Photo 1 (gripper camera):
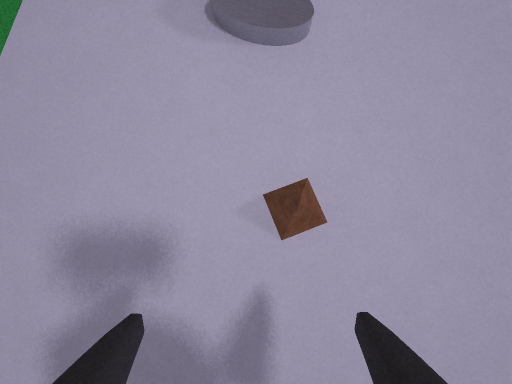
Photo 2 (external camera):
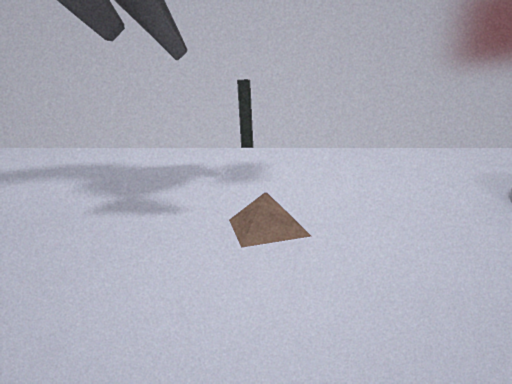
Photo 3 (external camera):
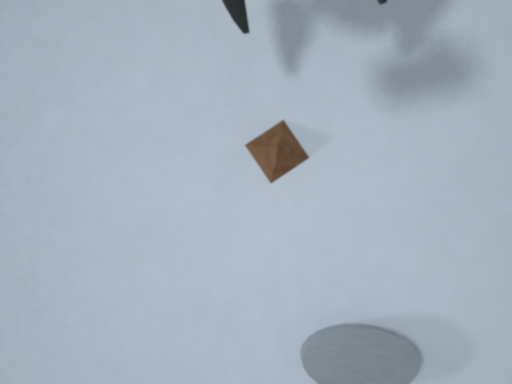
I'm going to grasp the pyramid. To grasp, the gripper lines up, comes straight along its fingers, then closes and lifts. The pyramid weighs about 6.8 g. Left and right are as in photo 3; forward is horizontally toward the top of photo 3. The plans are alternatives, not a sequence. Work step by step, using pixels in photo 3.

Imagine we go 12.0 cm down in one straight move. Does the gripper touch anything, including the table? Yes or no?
Path of the gripper's tip: (313, 14) to (298, 70)
Height above the table: 10.5 cm to -1.5 cm
After 10.3 cm, a finger hits the table at (248, 72).
Answer: Yes

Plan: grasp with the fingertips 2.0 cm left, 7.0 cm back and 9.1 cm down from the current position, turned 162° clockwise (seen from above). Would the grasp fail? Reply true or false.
Open fingertips: (231, 171) and (322, 117)
Their height above the table: 1.4 cm
Way in: clear.
The fingers overlap it by 0.9 cm from their tips.
They meet a corner or a slope.
That's too steep for friction to hold.
Answer: true
